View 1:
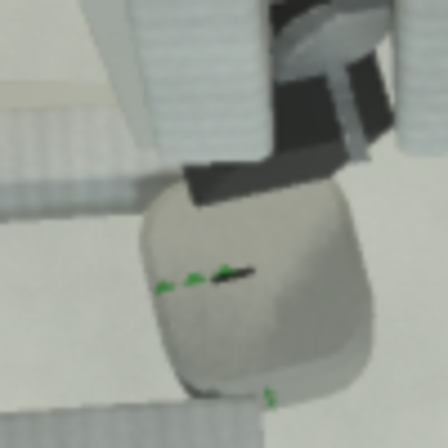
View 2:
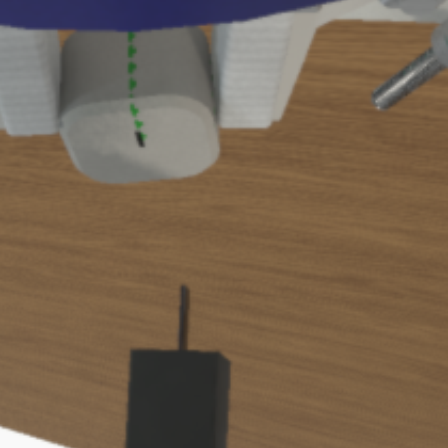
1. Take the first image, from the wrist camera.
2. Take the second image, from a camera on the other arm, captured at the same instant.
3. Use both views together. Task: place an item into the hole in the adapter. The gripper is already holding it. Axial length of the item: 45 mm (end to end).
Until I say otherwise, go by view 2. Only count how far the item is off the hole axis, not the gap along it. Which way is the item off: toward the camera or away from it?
Away from the camera, 1.0 mm.

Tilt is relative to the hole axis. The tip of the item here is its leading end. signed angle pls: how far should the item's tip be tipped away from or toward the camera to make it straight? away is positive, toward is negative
+16°

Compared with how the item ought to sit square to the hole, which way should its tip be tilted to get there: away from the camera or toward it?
Away from the camera

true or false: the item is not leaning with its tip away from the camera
true

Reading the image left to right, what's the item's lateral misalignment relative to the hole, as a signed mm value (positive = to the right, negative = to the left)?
+6.0 mm

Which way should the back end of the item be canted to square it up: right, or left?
It should be canted right.
